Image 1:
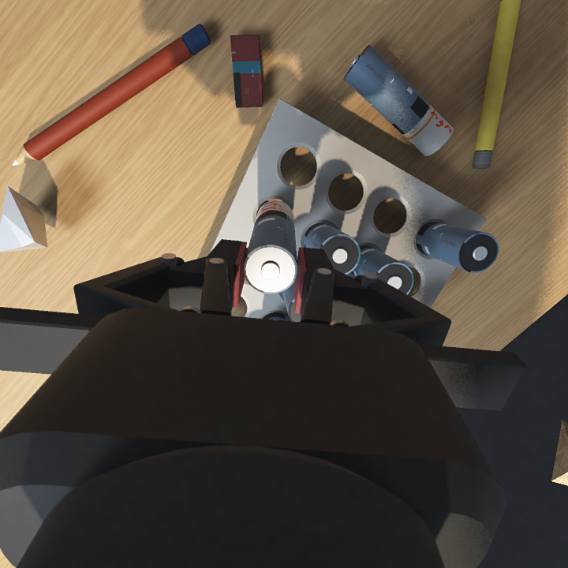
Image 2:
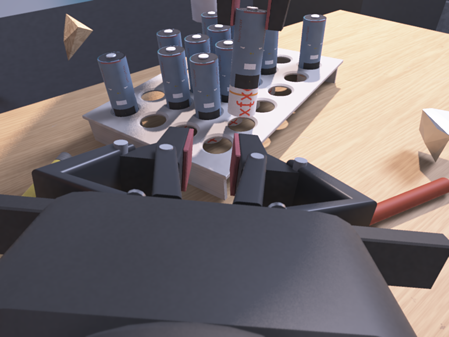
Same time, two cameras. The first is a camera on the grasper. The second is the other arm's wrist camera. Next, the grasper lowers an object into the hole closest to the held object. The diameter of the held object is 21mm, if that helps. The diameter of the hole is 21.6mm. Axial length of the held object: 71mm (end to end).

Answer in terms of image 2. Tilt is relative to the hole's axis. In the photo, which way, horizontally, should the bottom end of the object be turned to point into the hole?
Right
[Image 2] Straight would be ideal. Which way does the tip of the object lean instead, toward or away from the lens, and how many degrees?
Toward the lens, 10°
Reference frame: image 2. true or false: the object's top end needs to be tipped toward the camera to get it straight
true
